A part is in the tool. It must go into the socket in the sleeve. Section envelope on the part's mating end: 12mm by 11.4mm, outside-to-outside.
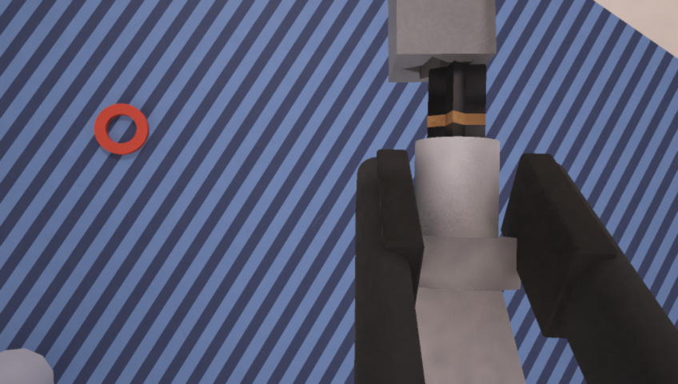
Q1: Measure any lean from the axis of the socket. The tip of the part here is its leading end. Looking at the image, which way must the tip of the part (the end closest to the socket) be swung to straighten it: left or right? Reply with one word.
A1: left
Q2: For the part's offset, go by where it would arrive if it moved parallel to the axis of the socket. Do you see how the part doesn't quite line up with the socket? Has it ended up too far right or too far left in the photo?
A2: It's ended up too far right.
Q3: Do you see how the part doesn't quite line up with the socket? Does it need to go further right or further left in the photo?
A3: It needs to go further left.
